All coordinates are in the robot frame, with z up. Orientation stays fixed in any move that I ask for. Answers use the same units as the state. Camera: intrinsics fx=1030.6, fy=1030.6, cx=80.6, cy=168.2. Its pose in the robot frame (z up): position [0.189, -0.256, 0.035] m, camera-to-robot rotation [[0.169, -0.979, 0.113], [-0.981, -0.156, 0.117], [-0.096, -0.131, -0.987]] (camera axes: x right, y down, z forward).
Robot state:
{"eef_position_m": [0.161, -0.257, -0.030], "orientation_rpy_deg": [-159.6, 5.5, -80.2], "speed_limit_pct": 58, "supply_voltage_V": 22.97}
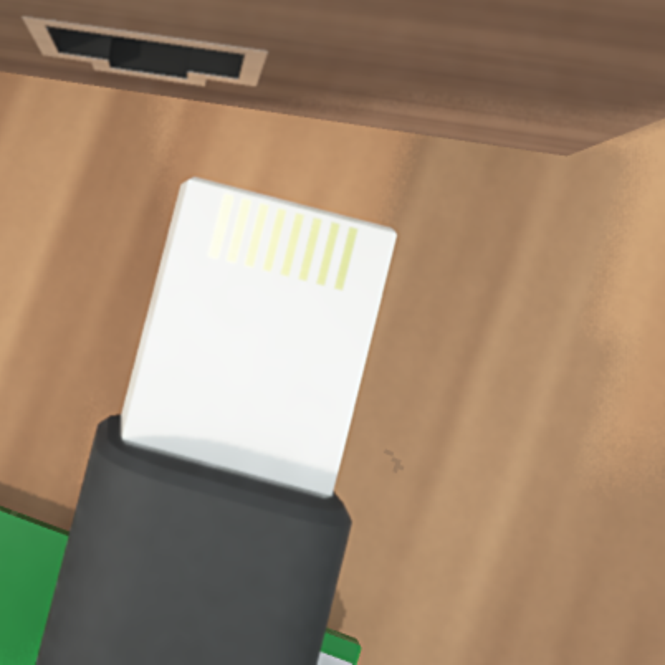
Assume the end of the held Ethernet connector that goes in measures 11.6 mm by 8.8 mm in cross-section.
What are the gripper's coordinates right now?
[0.161, -0.257, -0.030]

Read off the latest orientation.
[-159.6, 5.5, -80.2]

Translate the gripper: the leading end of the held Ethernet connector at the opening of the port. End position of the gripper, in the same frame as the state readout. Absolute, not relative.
[0.169, -0.248, -0.032]
